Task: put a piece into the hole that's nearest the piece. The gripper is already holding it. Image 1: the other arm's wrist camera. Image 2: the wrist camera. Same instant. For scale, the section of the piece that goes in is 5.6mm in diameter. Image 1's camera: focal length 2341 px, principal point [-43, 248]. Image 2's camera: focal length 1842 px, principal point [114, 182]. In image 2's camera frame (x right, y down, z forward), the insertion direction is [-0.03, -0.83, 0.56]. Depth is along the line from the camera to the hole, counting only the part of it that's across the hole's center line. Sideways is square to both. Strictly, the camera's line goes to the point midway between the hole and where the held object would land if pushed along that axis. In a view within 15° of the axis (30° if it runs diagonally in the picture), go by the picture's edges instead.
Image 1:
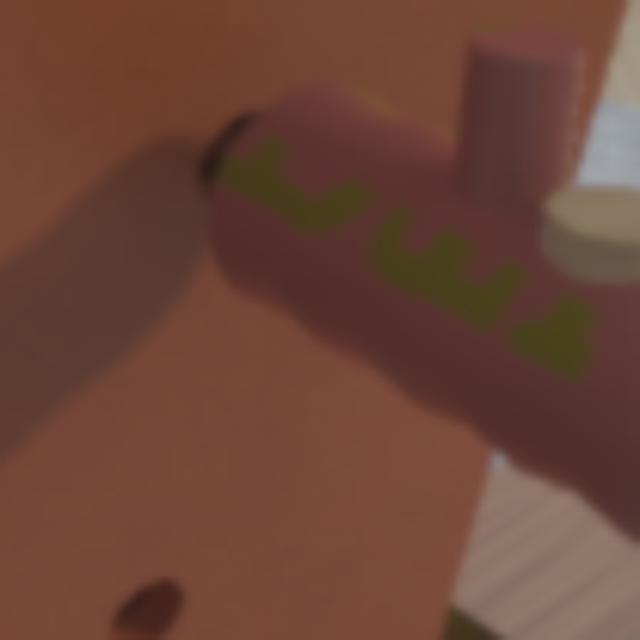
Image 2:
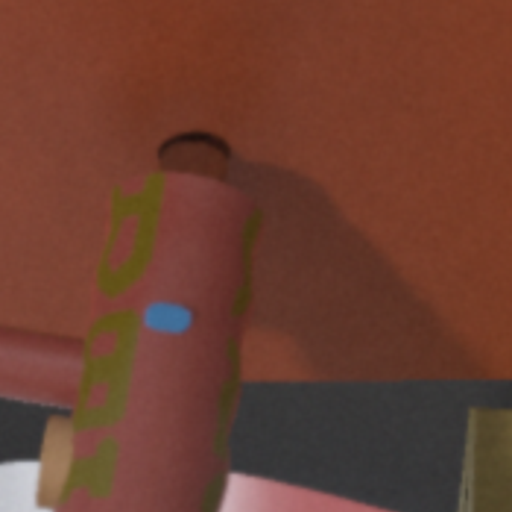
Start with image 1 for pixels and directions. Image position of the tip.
[249, 164]

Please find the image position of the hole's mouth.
[241, 158]

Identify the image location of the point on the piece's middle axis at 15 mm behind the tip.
[424, 261]

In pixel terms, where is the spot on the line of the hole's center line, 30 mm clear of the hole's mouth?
[636, 462]

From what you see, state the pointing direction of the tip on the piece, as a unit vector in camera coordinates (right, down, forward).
[-0.49, -0.36, 0.80]

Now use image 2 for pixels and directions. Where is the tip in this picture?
[194, 159]

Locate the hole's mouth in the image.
[194, 153]

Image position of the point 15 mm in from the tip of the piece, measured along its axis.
[167, 323]

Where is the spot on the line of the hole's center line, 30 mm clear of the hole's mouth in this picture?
[215, 492]

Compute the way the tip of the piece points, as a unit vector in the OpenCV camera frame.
[0.16, -0.85, 0.50]

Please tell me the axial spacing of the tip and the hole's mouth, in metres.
0.0007 m

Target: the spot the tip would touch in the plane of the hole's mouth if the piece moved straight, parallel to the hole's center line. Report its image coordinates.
[194, 153]

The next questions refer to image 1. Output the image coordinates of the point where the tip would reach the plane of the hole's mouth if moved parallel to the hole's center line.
[241, 158]

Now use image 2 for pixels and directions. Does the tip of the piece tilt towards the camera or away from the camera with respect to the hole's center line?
Towards

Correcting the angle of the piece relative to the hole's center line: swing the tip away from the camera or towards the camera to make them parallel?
Away

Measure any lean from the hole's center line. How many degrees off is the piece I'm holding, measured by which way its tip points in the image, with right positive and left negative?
11°

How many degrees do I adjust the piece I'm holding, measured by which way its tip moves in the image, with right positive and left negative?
-11°
